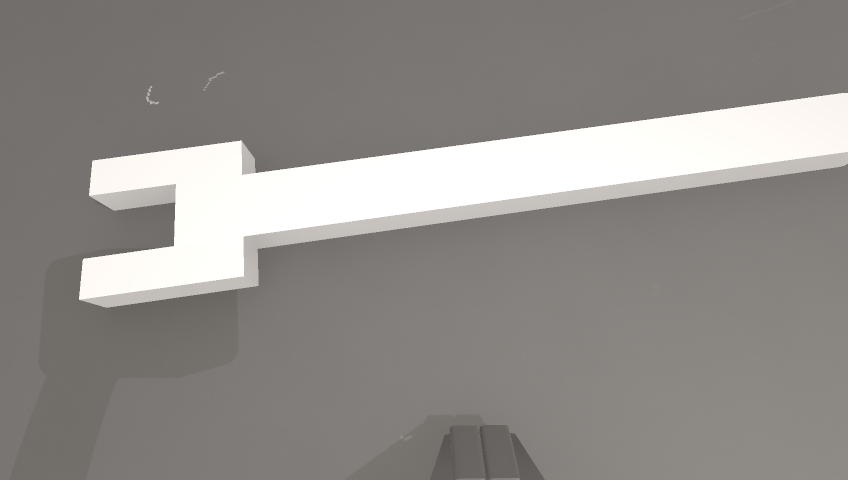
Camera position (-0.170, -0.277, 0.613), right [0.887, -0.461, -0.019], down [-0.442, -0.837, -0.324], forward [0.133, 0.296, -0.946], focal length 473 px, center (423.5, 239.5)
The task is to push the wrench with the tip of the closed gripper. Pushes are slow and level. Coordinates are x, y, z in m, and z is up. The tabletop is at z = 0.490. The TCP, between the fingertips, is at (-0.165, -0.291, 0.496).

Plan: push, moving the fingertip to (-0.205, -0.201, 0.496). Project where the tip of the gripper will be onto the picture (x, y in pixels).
(186, 202)

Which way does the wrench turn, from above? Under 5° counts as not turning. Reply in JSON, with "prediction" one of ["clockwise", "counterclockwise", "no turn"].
{"prediction": "clockwise"}
